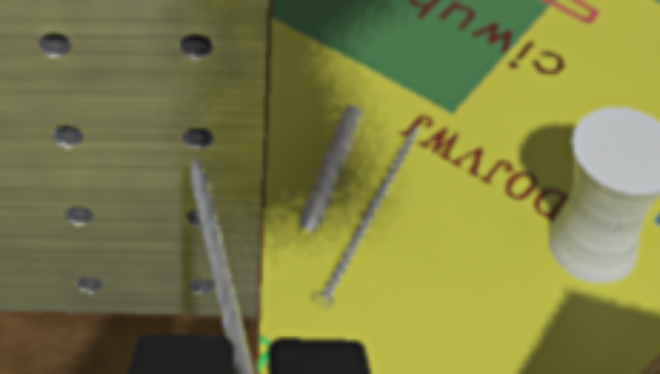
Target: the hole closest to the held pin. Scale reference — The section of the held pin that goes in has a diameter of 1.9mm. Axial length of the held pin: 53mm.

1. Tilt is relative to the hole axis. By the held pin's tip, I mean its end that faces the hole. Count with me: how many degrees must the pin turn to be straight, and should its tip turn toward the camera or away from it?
3 degrees, toward the camera.
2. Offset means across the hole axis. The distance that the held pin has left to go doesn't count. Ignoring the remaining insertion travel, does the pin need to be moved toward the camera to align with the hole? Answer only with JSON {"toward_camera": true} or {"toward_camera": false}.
{"toward_camera": false}
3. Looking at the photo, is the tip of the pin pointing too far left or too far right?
It's pointing too far left.
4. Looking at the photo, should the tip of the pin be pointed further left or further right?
It should be pointed further right.
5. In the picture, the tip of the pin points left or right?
left
